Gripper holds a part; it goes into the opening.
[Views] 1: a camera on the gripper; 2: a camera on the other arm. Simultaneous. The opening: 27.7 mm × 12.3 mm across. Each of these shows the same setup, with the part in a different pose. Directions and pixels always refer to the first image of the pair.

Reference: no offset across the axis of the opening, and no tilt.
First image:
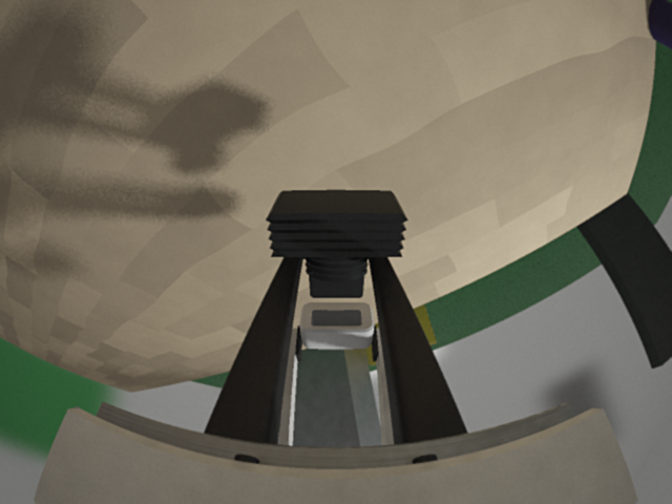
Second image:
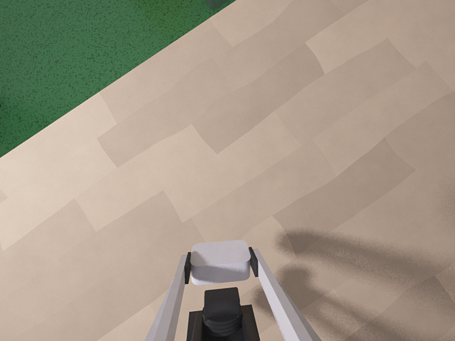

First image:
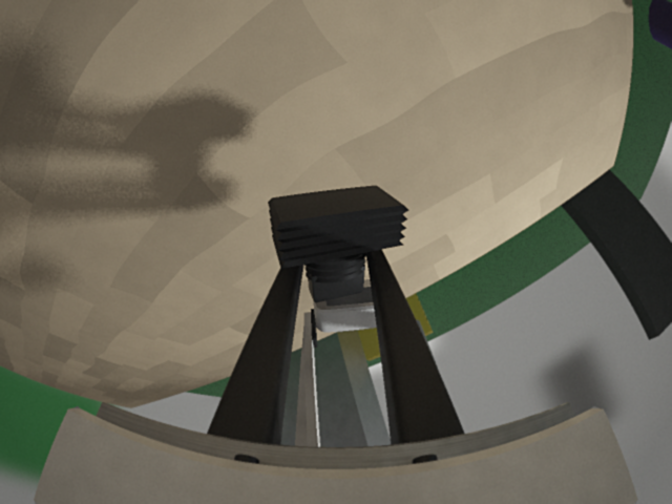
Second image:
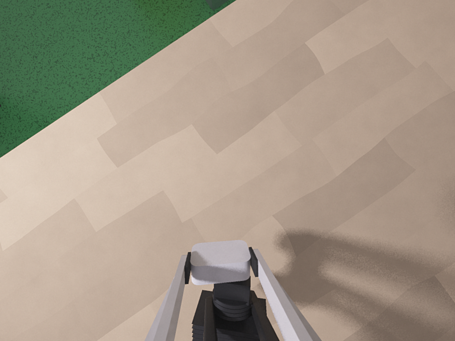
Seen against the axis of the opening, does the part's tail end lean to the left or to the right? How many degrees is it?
right, 2°
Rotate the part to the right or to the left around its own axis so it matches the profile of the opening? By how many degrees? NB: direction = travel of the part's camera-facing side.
left, 14°
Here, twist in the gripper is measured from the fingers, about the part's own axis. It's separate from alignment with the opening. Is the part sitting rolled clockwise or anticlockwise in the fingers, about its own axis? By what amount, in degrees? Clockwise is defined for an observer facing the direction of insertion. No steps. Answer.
anticlockwise, 19°
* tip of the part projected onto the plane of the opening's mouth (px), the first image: [336, 298]
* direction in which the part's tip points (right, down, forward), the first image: [0.00, 0.84, 0.55]

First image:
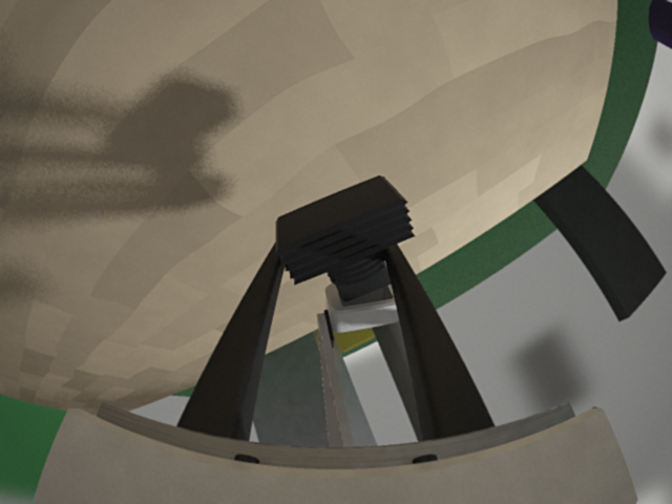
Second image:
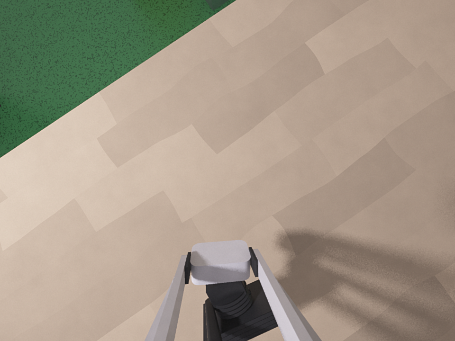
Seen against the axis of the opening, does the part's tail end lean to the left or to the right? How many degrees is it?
left, 19°
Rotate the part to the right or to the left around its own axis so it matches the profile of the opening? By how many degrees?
right, 2°
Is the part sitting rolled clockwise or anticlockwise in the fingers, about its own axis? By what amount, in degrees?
anticlockwise, 11°
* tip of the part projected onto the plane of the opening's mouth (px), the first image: [365, 293]
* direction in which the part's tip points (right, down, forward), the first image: [0.34, 0.73, 0.60]

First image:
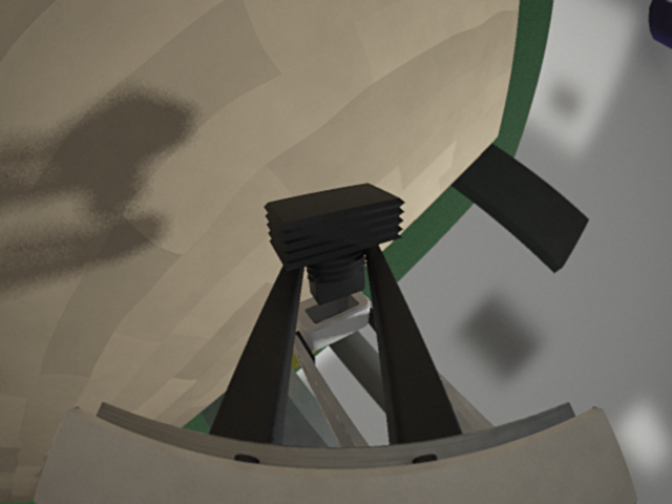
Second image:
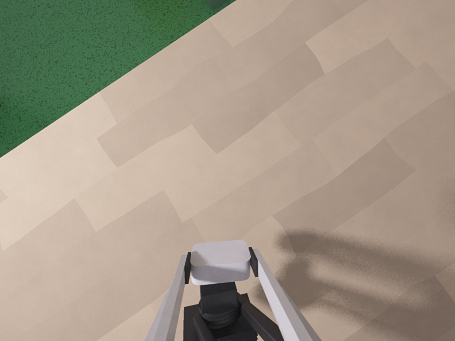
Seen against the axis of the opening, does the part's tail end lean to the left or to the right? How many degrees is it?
left, 2°
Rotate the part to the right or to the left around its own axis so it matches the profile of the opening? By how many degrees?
right, 6°
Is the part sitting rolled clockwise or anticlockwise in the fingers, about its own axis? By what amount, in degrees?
anticlockwise, 26°
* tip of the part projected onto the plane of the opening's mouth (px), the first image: [337, 306]
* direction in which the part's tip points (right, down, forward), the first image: [0.04, 0.86, 0.52]

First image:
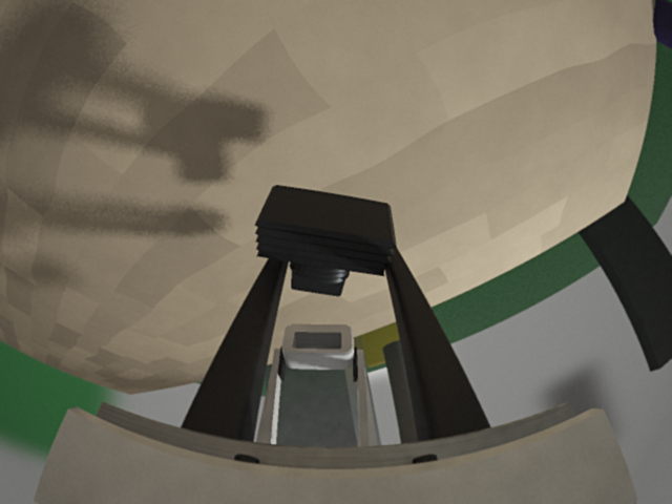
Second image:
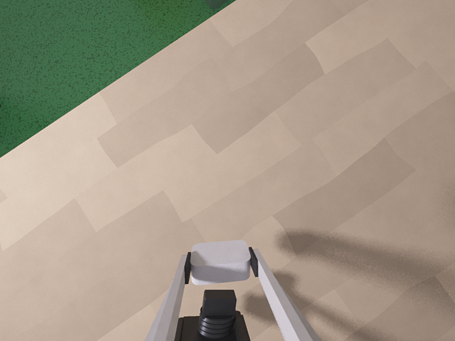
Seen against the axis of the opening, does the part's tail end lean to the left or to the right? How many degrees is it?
right, 8°
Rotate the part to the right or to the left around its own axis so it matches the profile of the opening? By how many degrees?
right, 3°
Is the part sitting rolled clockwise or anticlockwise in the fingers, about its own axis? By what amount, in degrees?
clockwise, 4°
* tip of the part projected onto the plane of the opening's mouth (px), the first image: [319, 325]
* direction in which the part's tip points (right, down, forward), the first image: [-0.16, 0.70, 0.70]

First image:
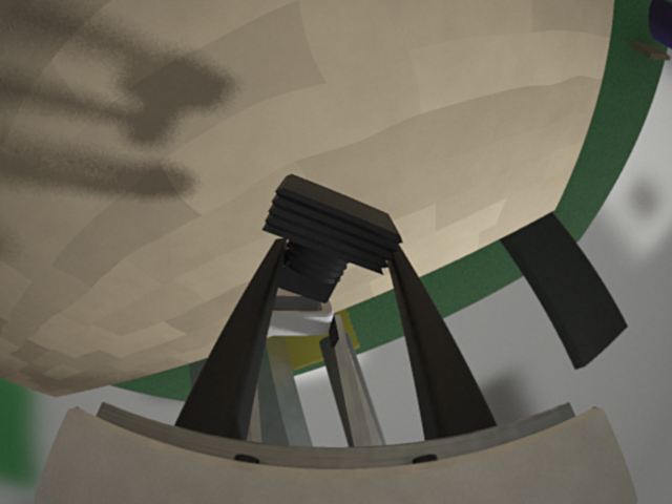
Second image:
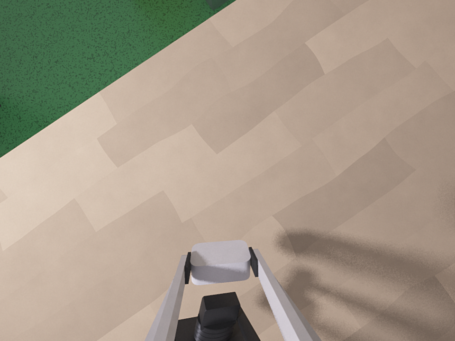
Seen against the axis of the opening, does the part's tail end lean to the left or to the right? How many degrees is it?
right, 12°
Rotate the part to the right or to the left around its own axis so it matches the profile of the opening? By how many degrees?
right, 13°
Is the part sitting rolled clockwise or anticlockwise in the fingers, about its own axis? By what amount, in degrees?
anticlockwise, 1°
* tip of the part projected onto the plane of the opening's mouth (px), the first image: [298, 312]
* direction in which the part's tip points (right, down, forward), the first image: [-0.40, 0.81, 0.43]
